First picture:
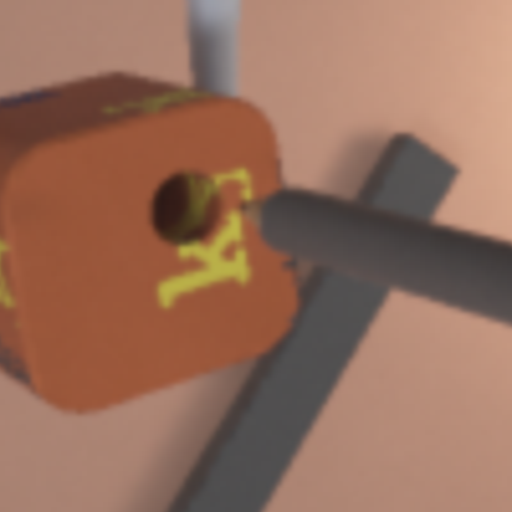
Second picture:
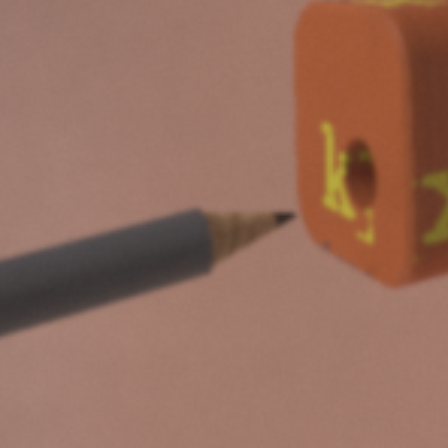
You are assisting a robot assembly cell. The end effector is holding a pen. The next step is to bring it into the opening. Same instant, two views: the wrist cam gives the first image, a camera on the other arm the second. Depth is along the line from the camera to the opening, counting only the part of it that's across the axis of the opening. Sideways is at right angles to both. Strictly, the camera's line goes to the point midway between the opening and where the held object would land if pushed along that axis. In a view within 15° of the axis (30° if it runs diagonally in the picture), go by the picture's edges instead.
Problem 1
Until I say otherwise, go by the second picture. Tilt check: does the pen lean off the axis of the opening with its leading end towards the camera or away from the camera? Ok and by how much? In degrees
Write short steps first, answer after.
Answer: If it were straight, the pen would be seen about 68° from end-on
It's seen about 70° from end-on
Its tail end leans 70 - 68 = 2° away from the camera, so its leading end points towards the camera
Answer: towards, 2°
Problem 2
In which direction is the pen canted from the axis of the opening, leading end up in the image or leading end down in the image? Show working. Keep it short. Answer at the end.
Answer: Leading end at (294, 214)
30 mm back along its center line: (64, 280)
If it were straight, that would be at (64, 264)
The difference has a component of 15.1 px down in the image
At about 8.62 px/mm, that's 15.1 / 8.62 = 1.8 mm
Its tail end leans asin(1.8 / 30) = 3° that way, so its leading end points up in the image
Answer: up
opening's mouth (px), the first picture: (186, 208)
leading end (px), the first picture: (241, 205)
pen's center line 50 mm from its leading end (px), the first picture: (447, 265)
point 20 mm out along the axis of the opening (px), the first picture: (246, 229)
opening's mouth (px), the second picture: (360, 173)
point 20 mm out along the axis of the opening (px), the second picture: (225, 200)
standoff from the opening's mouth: 10.5 mm
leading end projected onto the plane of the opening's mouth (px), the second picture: (363, 200)
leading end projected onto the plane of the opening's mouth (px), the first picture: (210, 195)
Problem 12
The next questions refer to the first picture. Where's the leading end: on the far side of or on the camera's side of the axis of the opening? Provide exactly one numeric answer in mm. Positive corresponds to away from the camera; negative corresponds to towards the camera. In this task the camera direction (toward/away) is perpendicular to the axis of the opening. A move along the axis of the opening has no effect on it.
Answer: 2.6
